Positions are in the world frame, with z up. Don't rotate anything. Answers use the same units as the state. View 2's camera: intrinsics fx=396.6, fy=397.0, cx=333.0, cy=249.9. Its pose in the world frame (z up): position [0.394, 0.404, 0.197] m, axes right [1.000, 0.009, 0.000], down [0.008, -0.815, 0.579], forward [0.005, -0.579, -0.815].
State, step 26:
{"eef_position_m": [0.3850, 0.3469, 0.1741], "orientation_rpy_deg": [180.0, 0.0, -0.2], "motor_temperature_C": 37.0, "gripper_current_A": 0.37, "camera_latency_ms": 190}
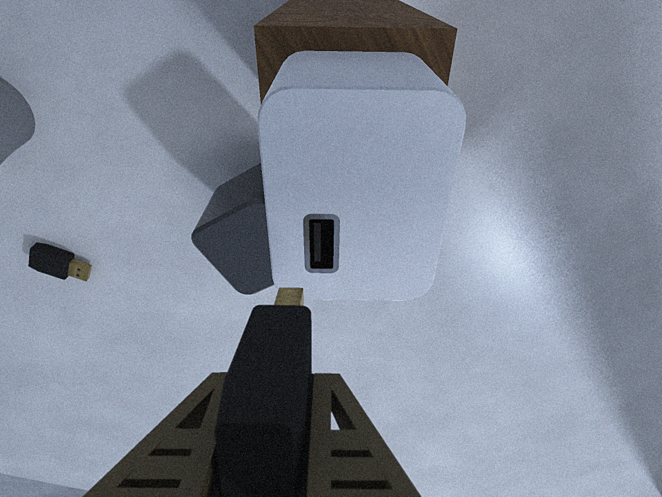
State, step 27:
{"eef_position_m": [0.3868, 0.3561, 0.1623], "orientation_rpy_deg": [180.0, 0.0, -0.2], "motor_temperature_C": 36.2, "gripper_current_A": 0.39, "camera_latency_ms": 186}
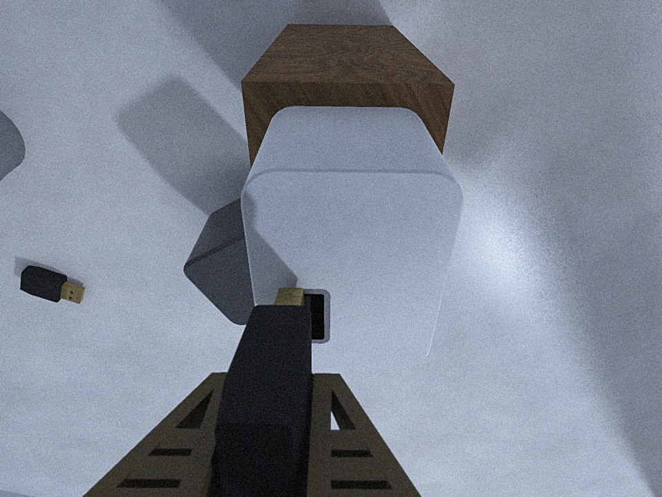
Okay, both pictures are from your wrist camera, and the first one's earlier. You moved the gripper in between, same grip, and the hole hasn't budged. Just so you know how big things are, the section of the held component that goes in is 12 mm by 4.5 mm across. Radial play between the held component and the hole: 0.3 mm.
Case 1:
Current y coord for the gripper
0.3561 m
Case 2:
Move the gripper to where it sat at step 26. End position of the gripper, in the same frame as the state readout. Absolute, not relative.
[0.3850, 0.3469, 0.1741]
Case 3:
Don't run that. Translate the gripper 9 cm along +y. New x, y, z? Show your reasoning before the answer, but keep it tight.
Now at [0.3868, 0.3561, 0.1623]
Move by [0.0000, 0.0900, 0.0000]
x: 0.3868 + 0.0000 = 0.3868
y: 0.3561 + 0.0900 = 0.4461
z: 0.1623 + 0.0000 = 0.1623
Final answer: [0.3868, 0.4461, 0.1623]
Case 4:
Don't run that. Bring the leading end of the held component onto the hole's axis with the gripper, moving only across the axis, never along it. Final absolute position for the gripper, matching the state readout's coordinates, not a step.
[0.3903, 0.3530, 0.1623]
